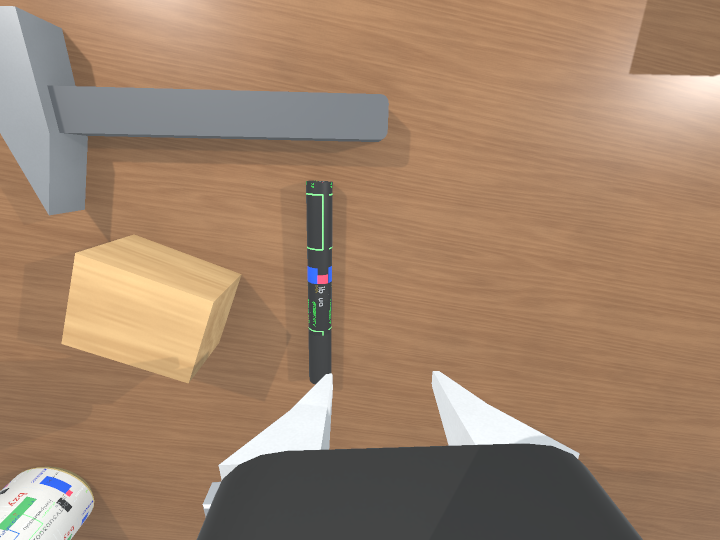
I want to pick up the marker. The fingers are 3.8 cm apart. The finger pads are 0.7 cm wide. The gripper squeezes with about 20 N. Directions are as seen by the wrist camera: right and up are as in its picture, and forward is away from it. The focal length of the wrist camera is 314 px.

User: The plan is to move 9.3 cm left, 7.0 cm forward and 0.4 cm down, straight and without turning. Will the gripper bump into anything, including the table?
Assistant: Yes

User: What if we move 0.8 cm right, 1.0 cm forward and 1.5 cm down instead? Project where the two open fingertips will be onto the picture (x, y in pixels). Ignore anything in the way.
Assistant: [354, 409] and [446, 406]

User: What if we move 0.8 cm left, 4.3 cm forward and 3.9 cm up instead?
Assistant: [324, 275] and [397, 273]
